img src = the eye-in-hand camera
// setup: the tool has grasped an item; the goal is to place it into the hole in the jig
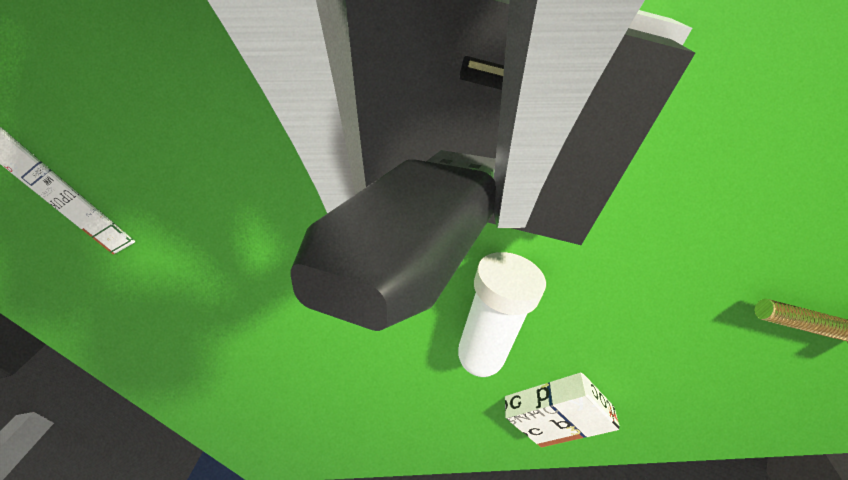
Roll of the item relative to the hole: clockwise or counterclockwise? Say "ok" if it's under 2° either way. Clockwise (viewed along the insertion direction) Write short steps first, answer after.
Across its tip, its midline runs from (439, 160) to (500, 171)
Matched to the hole, that would run from (440, 154) to (499, 177)
So it's rolled about 12° counterclockwise
So: counterclockwise
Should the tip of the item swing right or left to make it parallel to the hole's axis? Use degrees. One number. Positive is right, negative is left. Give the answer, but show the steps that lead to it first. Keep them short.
Tip at (469, 165)
30 mm back along its center line: (395, 239)
If it were straight, that would be at (460, 273)
The difference has a component of 65.2 px left
At about 7.81 px/mm, that's 65.2 / 7.81 = 8.3 mm
Its back end leans asin(8.3 / 30) = 16° that way, so its tip points right
So: -16
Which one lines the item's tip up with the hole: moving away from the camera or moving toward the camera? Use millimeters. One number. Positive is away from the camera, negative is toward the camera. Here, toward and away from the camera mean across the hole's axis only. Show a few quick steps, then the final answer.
Tip at (469, 165), hole at (489, 74)
Gap along the axis ≈ 24.1 mm
Pushed straight in, it lands at (473, 119)
Its miss has a component of 44.8 px away from the camera
Scale that way ≈ 4.46 px/mm
Offset = 44.8 / 4.46 = 10.0 mm
So: -10.0
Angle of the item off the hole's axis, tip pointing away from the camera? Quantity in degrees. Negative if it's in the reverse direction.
8
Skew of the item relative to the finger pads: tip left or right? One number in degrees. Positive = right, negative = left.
23
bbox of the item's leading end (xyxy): [439, 149, 502, 182]
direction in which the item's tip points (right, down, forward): [0.40, -0.46, 0.79]
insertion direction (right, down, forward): [0.13, -0.61, 0.78]
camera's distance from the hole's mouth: 9.4 cm
